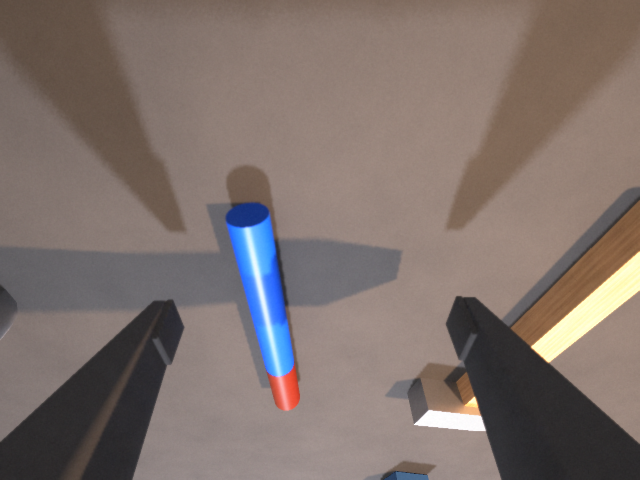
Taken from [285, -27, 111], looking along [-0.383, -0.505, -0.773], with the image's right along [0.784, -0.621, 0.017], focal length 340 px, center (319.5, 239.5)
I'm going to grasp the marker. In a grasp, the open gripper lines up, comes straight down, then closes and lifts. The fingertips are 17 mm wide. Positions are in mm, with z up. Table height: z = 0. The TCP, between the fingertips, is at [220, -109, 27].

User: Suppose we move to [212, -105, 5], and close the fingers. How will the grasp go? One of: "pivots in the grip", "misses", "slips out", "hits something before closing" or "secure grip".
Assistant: secure grip

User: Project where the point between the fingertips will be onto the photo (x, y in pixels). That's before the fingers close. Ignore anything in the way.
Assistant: [294, 273]

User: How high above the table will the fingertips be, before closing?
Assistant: 5 mm

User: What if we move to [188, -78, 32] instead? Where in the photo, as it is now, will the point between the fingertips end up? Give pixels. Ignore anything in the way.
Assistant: [194, 315]
